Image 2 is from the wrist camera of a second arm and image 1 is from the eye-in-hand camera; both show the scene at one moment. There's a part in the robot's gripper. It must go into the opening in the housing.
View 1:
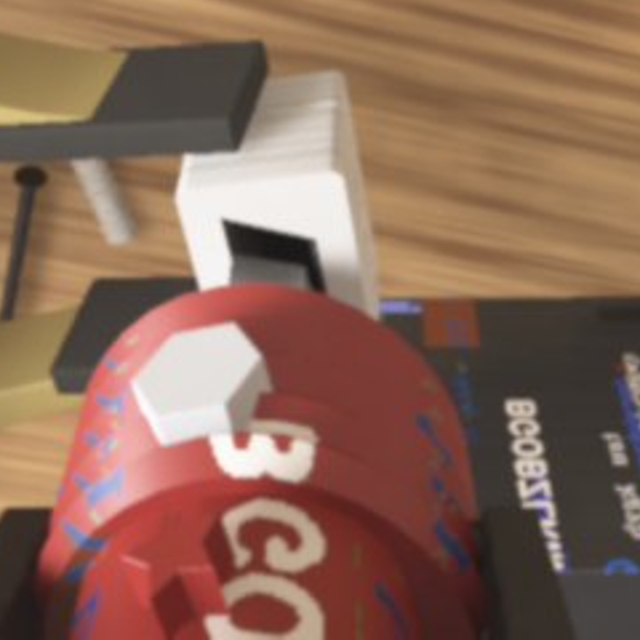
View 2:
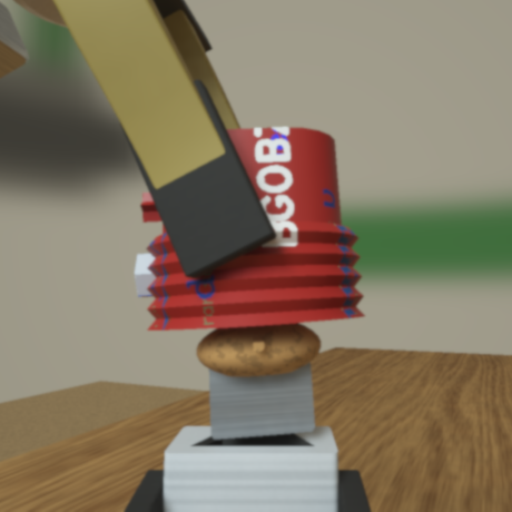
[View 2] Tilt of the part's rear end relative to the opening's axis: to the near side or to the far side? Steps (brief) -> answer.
If it were straight, the part would be seen about 74° from end-on
It's seen about 76° from end-on
Its rear end leans 76 - 74 = 2° to the far side, so its tip points to the near side
Answer: far side
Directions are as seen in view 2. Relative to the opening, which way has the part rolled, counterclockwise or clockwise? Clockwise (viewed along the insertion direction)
counterclockwise
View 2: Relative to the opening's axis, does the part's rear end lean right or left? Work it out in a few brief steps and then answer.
Tip at [263, 430]
50 mm back along its center line: [253, 224]
If it were straight, that would be at [264, 223]
The difference has a component of 11.6 px left
At about 3.93 px/mm, that's 11.6 / 3.93 = 3.0 mm
Its rear end leans asin(3.0 / 50) = 3° that way, so its tip points right
Answer: left
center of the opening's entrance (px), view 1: [284, 296]
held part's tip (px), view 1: [286, 317]
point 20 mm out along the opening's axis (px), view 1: [274, 421]
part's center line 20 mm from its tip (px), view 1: [279, 438]
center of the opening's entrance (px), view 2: [254, 438]
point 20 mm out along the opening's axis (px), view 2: [255, 352]
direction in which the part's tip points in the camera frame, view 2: [0.06, 0.98, -0.16]
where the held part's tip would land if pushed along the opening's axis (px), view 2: [263, 438]
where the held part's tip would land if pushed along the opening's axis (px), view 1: [287, 308]
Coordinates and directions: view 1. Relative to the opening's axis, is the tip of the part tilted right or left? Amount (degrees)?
1° left
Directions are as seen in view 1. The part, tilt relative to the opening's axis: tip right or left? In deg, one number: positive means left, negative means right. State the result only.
1
